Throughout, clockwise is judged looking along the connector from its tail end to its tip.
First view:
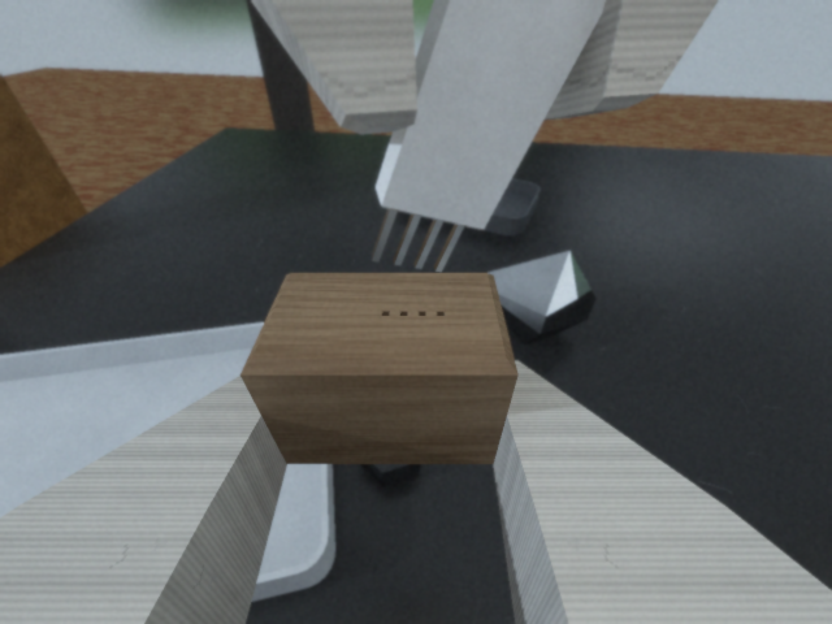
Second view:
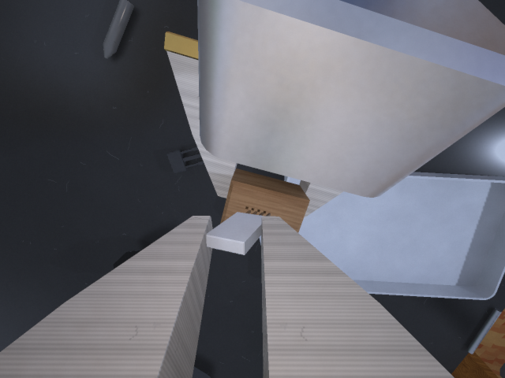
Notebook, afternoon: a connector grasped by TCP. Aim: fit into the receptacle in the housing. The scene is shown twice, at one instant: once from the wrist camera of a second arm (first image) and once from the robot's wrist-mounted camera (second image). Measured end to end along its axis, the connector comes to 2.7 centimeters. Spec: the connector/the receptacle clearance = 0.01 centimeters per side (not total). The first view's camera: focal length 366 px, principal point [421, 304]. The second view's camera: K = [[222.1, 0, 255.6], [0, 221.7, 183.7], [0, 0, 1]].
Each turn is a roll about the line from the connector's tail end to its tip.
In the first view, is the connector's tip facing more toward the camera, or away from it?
away

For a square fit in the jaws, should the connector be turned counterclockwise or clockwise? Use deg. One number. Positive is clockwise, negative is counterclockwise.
-1
